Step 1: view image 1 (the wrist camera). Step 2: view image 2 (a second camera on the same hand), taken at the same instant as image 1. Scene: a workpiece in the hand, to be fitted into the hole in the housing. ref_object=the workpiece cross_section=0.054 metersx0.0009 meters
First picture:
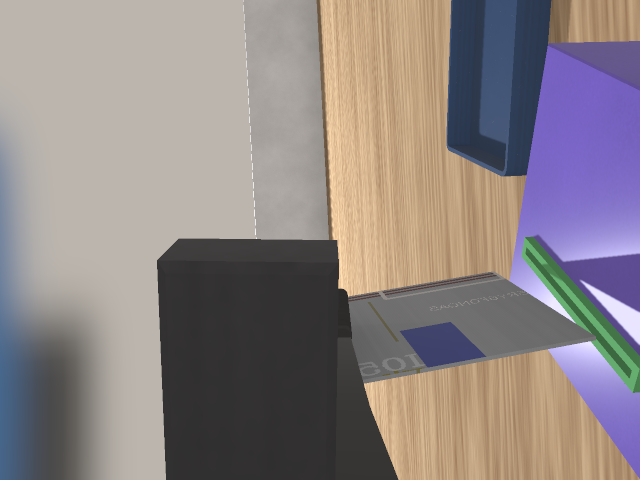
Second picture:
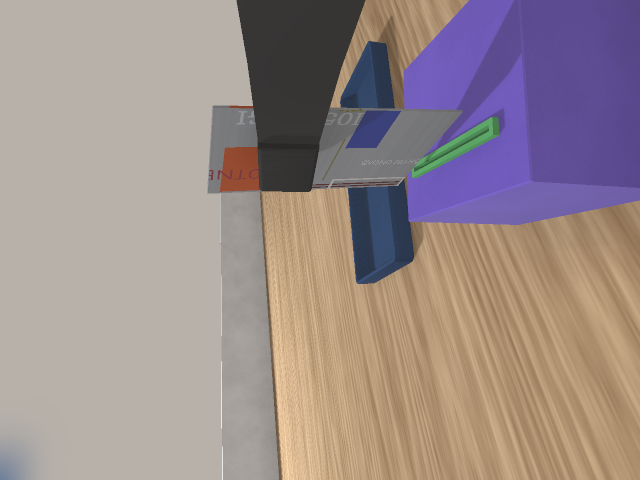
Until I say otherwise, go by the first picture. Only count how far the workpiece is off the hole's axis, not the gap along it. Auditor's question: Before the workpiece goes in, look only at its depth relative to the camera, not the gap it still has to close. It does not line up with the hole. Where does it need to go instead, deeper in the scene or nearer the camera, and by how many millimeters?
Nearer the camera, 2.1 mm

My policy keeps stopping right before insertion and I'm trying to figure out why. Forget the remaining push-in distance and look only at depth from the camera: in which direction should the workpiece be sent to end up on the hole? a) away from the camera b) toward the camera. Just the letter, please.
b

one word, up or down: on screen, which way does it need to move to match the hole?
down

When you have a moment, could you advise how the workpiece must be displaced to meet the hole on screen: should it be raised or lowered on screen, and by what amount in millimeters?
Lowered, 1.4 mm

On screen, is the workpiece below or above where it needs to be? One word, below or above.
above

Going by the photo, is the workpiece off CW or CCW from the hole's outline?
It's off 15.4° CCW.

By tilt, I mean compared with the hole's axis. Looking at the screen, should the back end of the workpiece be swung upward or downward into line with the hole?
upward
